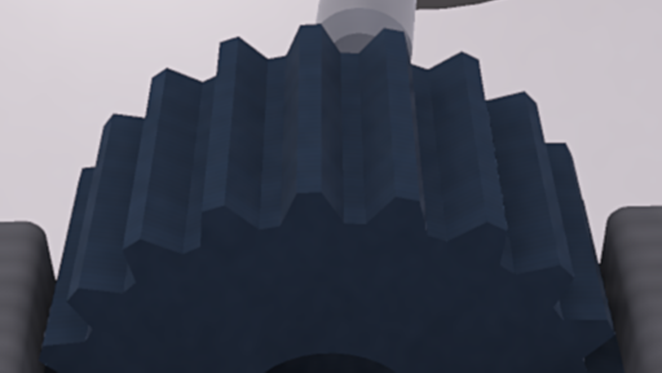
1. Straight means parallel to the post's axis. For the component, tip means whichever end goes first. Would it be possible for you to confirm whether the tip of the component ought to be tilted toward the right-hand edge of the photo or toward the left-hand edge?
It ought to be tilted toward the right-hand edge.
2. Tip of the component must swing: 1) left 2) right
2
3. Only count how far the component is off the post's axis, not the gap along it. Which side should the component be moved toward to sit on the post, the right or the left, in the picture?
right
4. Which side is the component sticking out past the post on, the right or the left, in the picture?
left
